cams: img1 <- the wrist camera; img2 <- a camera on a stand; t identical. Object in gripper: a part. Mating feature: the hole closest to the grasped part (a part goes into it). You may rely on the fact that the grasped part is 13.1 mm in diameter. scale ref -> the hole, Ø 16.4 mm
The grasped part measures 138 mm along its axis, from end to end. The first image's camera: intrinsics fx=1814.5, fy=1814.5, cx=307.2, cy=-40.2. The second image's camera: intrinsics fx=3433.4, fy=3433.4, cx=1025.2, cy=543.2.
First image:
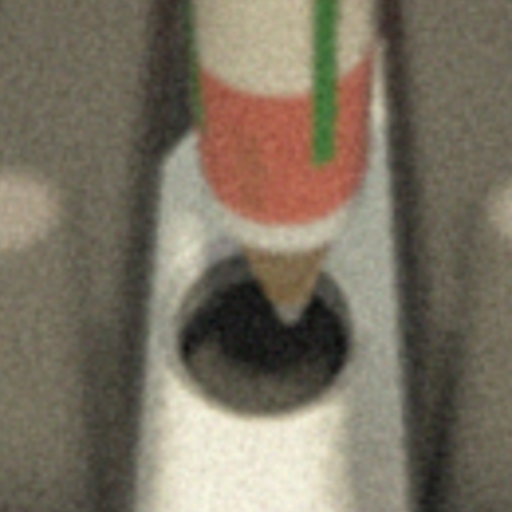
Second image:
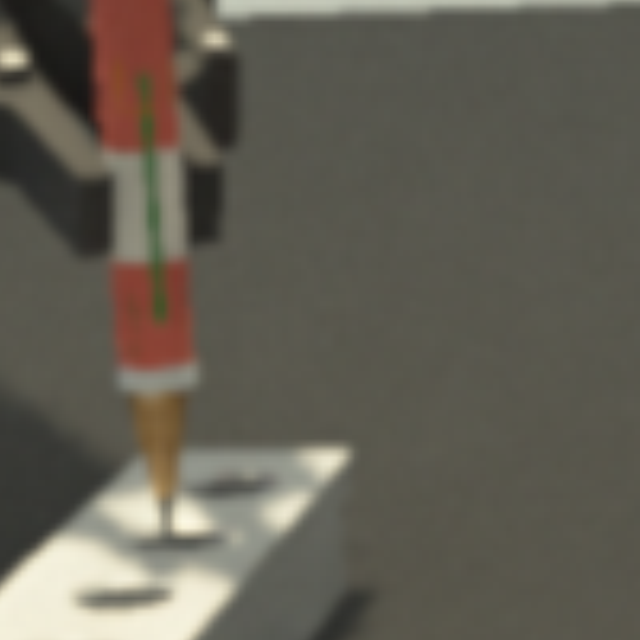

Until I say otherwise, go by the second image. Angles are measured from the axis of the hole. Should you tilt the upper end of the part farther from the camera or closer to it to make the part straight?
closer
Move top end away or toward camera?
toward
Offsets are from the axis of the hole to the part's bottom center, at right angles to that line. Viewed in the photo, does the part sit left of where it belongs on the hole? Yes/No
Yes
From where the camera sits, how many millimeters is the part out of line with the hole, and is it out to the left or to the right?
2 mm, to the left
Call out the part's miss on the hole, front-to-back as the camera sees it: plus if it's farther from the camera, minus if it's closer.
-1 mm
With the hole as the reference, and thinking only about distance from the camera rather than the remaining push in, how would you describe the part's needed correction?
Further from the camera
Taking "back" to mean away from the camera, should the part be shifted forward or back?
back
